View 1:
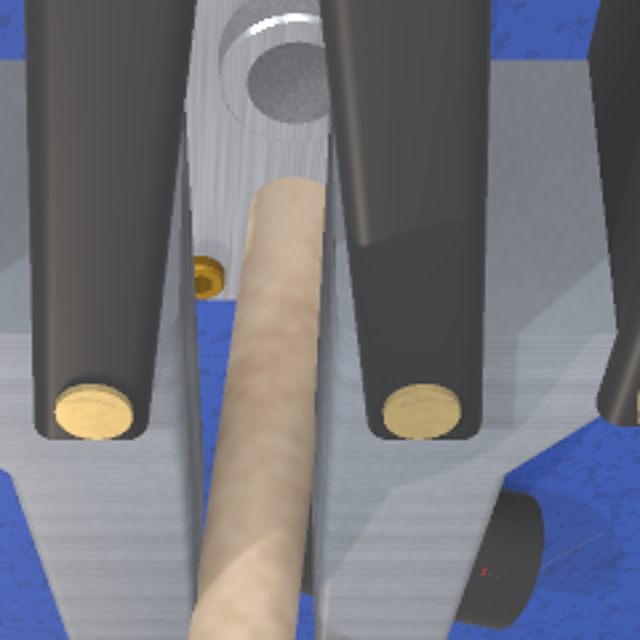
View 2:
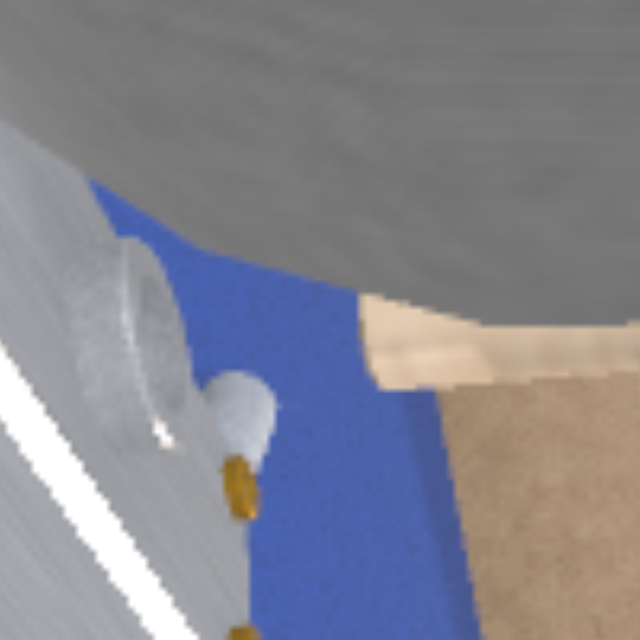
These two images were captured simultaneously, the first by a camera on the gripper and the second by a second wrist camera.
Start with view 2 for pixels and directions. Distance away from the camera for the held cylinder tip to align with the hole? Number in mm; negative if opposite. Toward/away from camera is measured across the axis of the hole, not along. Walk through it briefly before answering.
View 2: tip at [371, 330], hole at [162, 345]
View 1: tip at [296, 210], hole at [296, 84]
Let g be the gap along the axis, d the offset away from view 2's camera, and s the offset downward in view 2
s ≈ 1.0 mm
In view 2 it looks 13.0 mm out along the axis: 0.97 g + 0.24 d = 13.0
In view 1 it looks -0.2 mm across the axis (right is positive): 0.55 d - 0.83 s = -0.2
Solving: g = 13.1 mm, d = 1.1 mm
Final answer: -1.1

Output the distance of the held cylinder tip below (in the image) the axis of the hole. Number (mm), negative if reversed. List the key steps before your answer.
Tip at [371, 330], hole at [162, 345]
Gap along the axis ≈ 13.1 mm
Pushed straight in, it lands at [170, 359]
Its miss has a component of 15.7 px down in the image
Scale that way ≈ 15.83 px/mm
Offset = 15.7 / 15.83 = 1.0 mm
Final answer: 1.0

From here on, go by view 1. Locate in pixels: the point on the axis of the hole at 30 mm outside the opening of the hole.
[300, 354]

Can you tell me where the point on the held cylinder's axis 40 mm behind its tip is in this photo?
[247, 592]

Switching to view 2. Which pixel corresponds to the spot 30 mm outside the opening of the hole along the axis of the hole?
[624, 278]

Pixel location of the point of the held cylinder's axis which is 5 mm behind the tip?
[447, 324]

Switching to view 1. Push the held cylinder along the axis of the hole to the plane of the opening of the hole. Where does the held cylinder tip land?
[295, 98]
